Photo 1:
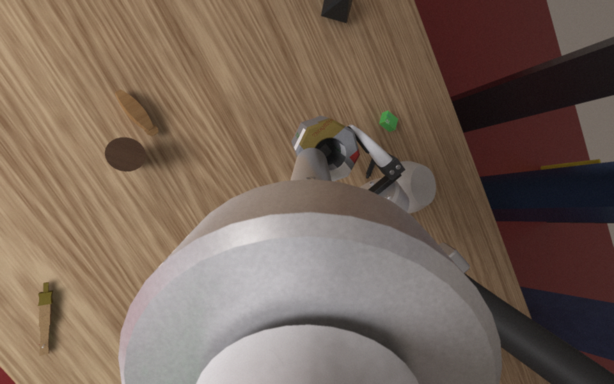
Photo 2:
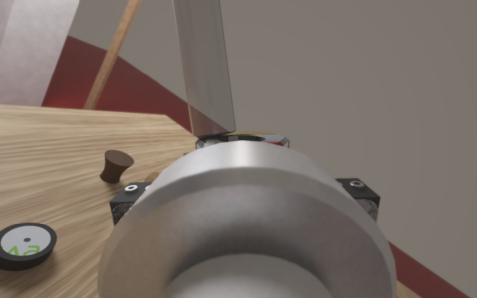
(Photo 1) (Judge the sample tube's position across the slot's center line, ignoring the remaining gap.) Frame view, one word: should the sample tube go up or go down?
up
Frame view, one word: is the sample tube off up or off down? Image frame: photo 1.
down
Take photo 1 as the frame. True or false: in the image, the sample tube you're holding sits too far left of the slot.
True
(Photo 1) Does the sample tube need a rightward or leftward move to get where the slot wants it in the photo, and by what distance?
Rightward, 17.8 mm
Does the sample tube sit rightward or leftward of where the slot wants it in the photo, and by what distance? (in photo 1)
Leftward, 17.8 mm
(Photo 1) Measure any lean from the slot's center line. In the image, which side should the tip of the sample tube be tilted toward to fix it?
Left
